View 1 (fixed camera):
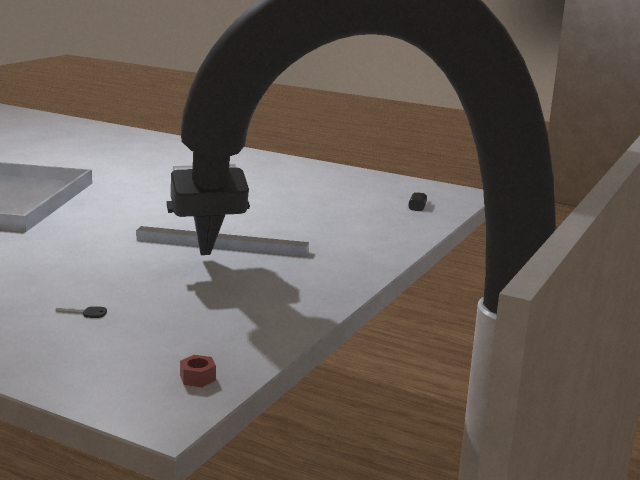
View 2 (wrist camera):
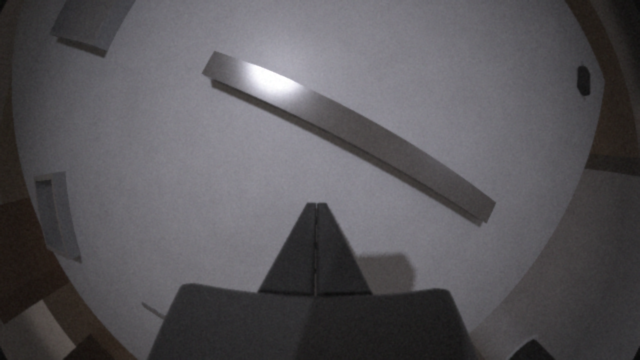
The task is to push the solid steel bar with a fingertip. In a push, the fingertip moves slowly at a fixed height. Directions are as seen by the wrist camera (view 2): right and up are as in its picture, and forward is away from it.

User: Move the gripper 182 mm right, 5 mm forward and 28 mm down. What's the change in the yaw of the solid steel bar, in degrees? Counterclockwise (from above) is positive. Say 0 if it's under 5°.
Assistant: 0

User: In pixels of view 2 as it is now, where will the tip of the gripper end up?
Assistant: (514, 229)
